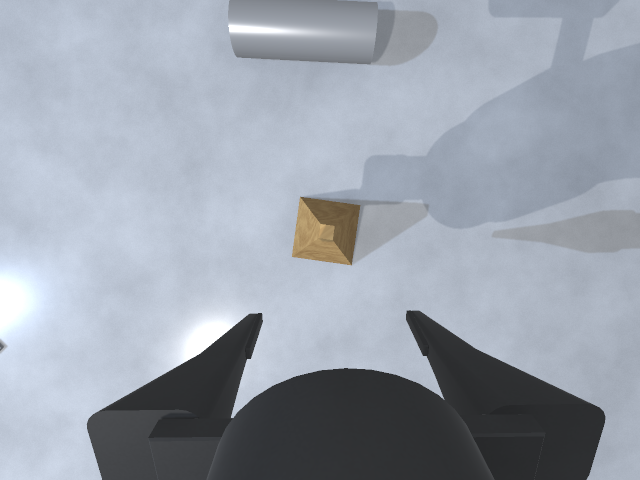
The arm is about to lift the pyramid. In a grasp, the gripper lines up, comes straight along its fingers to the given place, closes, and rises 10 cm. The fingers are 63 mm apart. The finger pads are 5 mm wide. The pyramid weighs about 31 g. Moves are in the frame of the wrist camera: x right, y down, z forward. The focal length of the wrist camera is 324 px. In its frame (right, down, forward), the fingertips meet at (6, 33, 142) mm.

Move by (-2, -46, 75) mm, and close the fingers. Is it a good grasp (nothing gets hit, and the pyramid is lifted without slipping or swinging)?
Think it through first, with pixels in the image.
Open fingertips: (278, 221) and (372, 219)
Their height above the table: 39 mm
Way in: clear.
The fingers overlap it by 17 mm from their tips.
Width at the pads: 20 mm
Once gripped, the pads press on it about 20° from head-on.
Weight: about 31 g
Center of mass: (326, 231)
The pads can hold that.
Answer: Yes

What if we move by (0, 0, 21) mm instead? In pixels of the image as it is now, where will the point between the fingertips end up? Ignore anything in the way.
(332, 306)

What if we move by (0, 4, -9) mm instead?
(335, 330)

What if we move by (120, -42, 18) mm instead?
(574, 222)

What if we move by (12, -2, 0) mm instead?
(362, 310)

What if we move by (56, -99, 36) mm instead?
(432, 120)

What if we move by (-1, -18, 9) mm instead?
(330, 273)

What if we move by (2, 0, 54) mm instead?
(333, 295)

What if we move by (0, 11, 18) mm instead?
(332, 330)
